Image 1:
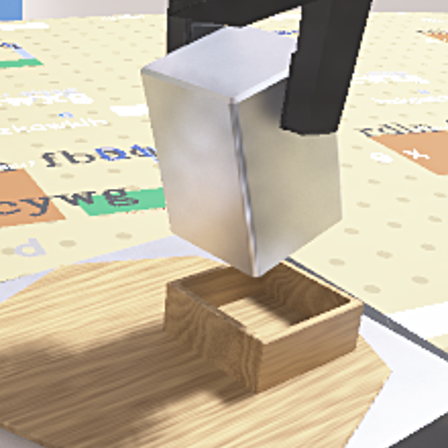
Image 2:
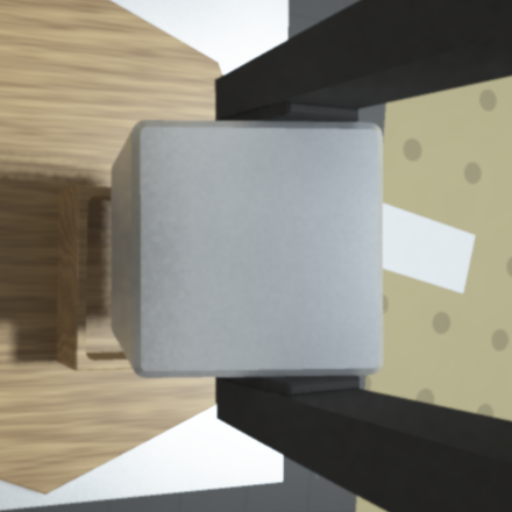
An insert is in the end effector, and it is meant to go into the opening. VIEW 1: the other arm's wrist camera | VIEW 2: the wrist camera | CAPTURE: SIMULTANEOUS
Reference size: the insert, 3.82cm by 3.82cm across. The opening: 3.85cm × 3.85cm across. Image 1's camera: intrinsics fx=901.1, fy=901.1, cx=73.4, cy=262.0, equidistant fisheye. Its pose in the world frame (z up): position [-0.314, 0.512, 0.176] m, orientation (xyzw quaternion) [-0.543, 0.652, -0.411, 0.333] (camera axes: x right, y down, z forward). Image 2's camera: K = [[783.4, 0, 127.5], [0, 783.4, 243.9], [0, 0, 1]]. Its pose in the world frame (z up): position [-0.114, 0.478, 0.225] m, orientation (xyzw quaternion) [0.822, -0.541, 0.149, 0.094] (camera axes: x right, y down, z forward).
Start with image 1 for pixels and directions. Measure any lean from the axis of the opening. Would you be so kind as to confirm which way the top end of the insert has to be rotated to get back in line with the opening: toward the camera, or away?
Away

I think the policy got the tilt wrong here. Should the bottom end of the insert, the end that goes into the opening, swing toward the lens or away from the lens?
toward

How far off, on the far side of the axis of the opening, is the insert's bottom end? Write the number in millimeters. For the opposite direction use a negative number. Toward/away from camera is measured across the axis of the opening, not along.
5.1

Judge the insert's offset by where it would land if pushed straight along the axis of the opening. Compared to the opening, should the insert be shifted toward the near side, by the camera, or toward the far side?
Toward the near side, 5.1 mm.

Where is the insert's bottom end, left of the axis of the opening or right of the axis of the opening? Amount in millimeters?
4.9 mm left

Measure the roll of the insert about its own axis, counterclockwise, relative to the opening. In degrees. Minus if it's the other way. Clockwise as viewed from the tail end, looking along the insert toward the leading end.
1
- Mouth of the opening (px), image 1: (265, 292)
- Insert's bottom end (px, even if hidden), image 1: (256, 227)
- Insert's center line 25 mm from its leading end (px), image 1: (247, 155)
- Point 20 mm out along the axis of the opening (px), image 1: (273, 232)
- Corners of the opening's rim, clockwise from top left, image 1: (177, 282), (267, 254), (353, 301), (264, 337)
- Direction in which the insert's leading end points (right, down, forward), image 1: [0.21, 0.80, 0.56]
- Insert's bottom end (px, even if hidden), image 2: (198, 248)
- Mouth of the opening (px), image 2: (162, 278)
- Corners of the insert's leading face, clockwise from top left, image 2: (116, 166), (278, 167), (278, 329), (116, 331)
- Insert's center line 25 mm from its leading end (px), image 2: (220, 248)
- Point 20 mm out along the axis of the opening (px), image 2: (198, 281)
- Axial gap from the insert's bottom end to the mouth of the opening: 18.8 mm
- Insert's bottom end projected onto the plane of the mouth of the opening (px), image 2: (164, 248)
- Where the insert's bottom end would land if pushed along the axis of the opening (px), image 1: (250, 282)

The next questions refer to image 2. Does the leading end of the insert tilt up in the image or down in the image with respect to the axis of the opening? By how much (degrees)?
1 deg up
